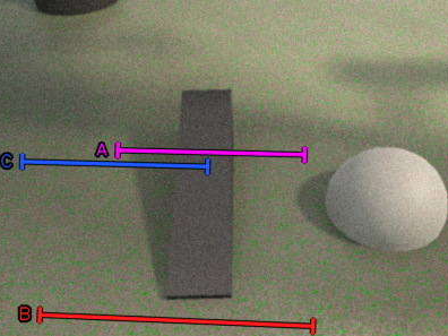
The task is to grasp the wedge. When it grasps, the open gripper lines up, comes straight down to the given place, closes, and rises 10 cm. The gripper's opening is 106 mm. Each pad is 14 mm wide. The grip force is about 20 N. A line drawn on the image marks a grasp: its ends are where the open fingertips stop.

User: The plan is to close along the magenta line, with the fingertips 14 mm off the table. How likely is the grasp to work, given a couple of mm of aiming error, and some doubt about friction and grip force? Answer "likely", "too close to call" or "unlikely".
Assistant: likely
